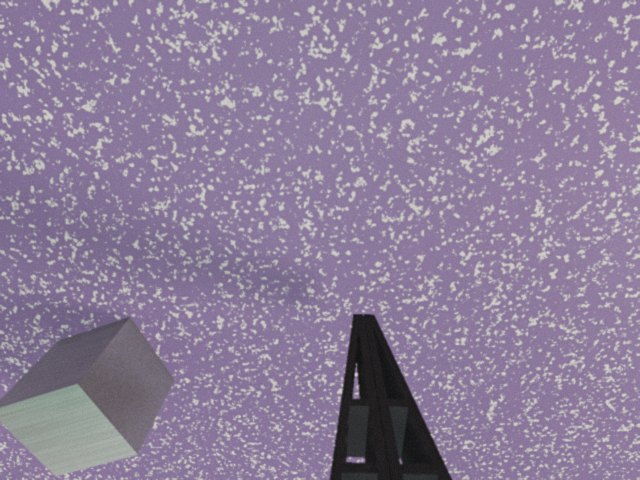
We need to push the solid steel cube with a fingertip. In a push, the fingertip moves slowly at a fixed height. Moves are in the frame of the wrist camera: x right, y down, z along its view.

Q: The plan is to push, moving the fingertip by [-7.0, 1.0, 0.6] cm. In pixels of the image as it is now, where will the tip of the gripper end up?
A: [106, 361]

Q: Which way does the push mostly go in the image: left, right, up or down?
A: left

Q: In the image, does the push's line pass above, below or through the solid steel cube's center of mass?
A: Above it

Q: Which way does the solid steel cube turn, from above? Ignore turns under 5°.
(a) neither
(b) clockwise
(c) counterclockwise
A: c

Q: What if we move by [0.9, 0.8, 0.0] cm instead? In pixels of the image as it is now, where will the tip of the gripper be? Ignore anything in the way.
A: [397, 361]

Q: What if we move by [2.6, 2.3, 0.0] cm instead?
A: [462, 419]
